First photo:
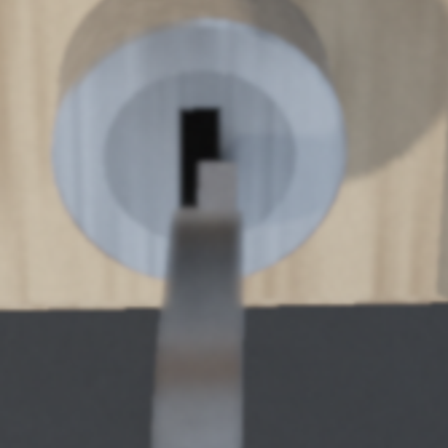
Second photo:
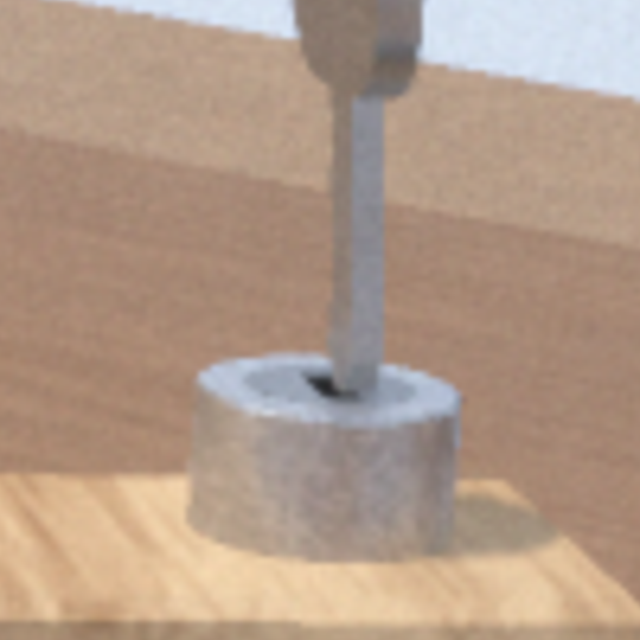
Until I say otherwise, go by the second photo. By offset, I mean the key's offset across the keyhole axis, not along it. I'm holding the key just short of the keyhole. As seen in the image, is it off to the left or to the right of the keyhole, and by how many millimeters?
To the right, 2.0 mm

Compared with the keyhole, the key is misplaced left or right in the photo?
Right

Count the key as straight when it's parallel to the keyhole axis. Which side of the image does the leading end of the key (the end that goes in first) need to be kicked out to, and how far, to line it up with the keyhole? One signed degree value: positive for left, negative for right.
4°

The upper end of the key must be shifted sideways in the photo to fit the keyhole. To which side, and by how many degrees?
Right, 4°

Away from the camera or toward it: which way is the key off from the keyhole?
toward

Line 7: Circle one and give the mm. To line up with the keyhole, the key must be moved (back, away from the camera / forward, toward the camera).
Back, away from the camera, 2.0 mm
